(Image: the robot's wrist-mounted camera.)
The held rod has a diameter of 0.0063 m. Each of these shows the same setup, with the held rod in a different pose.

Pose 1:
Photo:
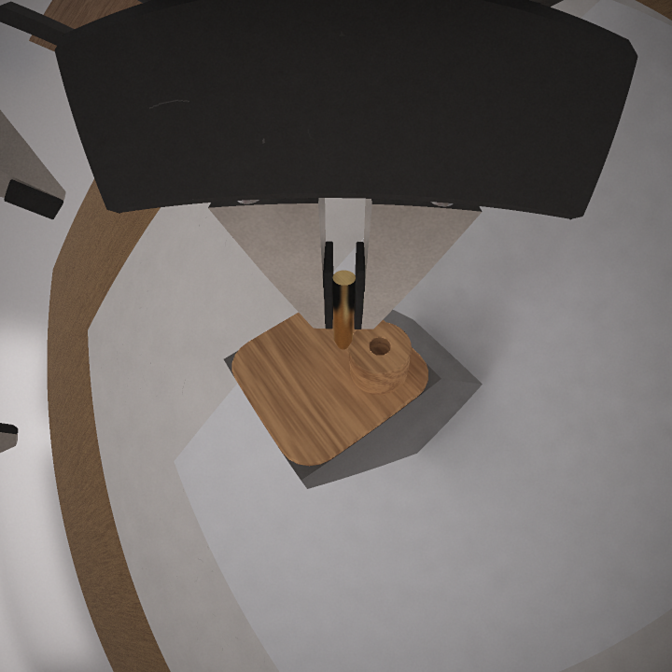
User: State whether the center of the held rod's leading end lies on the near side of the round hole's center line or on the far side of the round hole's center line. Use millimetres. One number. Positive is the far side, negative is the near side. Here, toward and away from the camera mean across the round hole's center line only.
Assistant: 0
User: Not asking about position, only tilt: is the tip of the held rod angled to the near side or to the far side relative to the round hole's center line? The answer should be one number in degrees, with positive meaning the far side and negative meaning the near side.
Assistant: -2
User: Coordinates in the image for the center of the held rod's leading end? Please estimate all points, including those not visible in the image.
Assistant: [343, 345]
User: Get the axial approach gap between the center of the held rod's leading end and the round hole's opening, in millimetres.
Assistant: 2 mm

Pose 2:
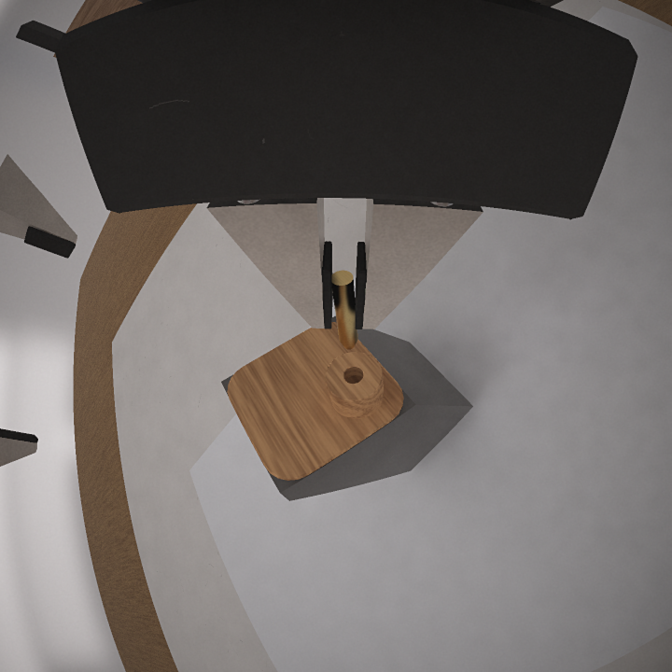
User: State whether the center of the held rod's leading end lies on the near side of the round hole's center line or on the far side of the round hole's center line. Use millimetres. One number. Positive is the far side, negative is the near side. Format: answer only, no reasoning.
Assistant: 1
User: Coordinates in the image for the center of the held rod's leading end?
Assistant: [349, 345]
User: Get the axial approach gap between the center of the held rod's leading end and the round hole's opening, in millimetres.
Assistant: 17 mm

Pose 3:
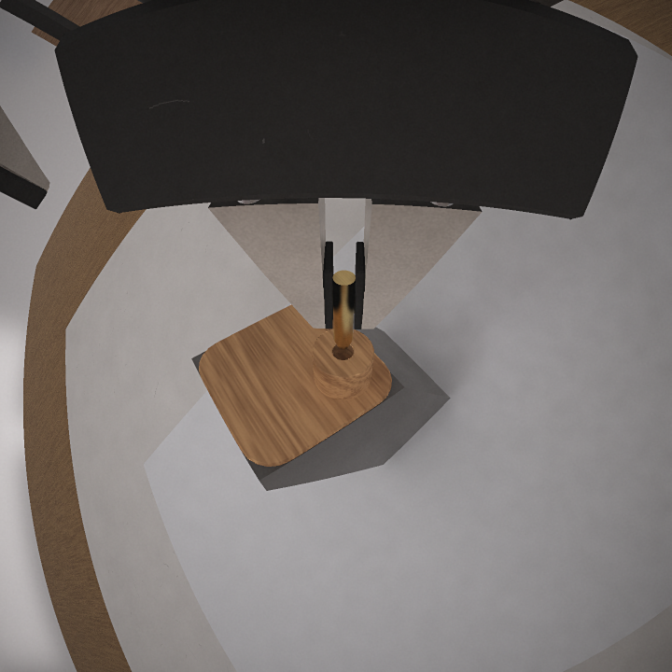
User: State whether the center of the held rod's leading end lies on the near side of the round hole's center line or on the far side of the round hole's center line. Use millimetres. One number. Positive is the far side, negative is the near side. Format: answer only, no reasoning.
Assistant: 0
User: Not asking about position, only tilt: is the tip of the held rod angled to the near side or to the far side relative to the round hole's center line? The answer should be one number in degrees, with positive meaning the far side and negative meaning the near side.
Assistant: 0
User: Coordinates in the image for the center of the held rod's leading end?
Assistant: [343, 345]
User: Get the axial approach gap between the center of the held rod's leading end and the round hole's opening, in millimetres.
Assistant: 3 mm
